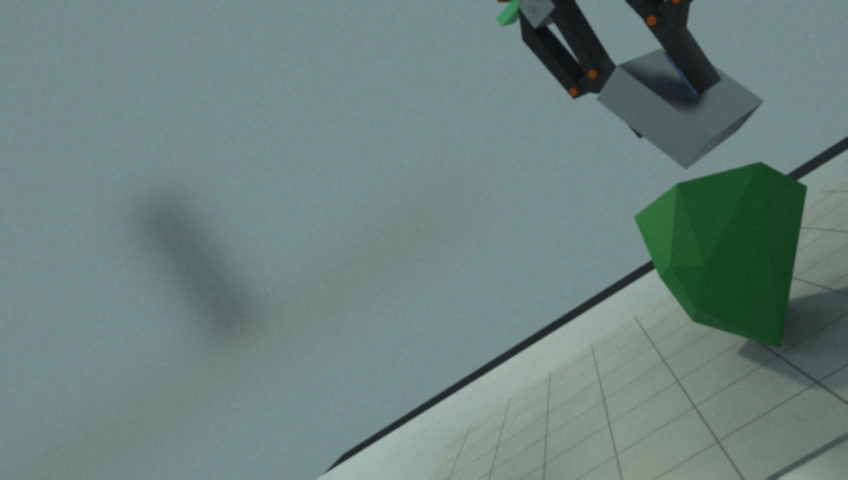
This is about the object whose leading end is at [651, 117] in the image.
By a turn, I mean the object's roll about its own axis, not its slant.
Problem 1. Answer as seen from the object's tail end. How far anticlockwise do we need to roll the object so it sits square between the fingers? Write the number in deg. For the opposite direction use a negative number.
+16
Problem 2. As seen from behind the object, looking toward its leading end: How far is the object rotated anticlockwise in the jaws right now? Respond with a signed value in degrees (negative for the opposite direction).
-16
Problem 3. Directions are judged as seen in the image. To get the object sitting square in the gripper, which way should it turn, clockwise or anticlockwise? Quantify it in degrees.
Clockwise, 16°
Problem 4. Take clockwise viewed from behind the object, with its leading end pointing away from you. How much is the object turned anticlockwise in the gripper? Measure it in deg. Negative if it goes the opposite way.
-16
